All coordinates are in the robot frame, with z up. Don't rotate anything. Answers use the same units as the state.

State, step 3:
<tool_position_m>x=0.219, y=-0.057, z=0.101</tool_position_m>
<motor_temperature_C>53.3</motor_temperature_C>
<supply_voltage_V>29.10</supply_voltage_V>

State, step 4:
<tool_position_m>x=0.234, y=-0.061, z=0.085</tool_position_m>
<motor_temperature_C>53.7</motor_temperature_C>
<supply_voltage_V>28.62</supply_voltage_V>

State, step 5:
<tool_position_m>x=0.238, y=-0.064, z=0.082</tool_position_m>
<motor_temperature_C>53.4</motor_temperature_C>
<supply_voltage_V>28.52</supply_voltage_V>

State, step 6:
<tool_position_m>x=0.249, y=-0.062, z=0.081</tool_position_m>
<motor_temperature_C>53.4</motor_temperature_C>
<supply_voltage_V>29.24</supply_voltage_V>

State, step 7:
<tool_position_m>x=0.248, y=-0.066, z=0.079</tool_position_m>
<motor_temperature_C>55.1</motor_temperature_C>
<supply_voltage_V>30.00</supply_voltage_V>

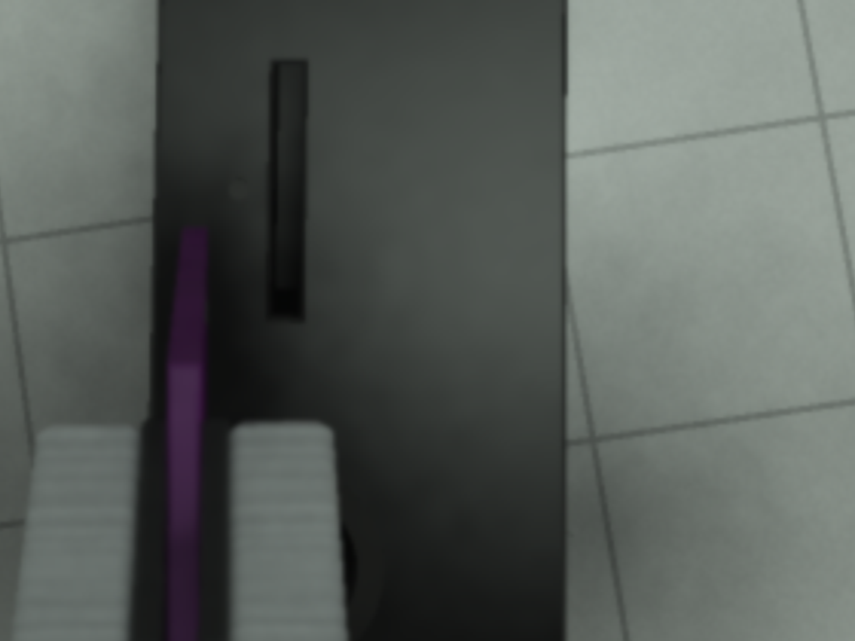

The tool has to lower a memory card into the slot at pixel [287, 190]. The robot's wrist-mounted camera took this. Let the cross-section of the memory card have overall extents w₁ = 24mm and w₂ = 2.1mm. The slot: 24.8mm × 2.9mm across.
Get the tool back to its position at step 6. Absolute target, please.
x=0.249, y=-0.062, z=0.081
